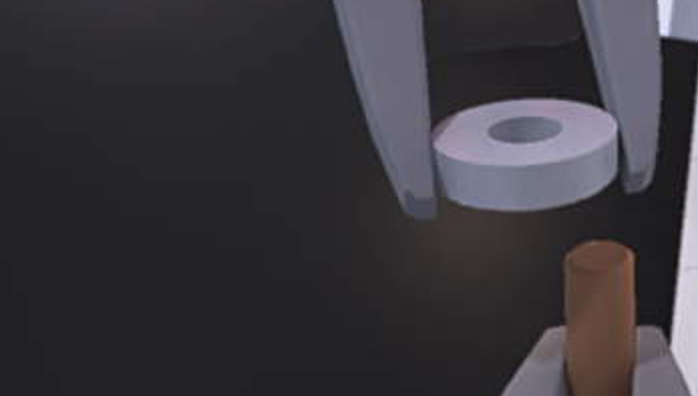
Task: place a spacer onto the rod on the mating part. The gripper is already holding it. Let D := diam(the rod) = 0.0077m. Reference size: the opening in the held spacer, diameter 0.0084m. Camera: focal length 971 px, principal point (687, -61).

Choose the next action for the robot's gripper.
Move the spacer 8 mm right and 4 mm towards the camera. Then slide it straight on.
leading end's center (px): (526, 172)
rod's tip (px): (599, 254)
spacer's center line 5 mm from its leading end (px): (525, 129)
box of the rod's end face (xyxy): [570, 240, 628, 269]
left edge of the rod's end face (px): (570, 256)
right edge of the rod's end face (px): (628, 252)
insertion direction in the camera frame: [0.00, 0.98, 0.17]
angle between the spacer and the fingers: 56°
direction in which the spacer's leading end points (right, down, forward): [0.00, 0.99, 0.17]
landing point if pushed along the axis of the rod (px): (528, 243)
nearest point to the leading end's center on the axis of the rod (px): (598, 181)
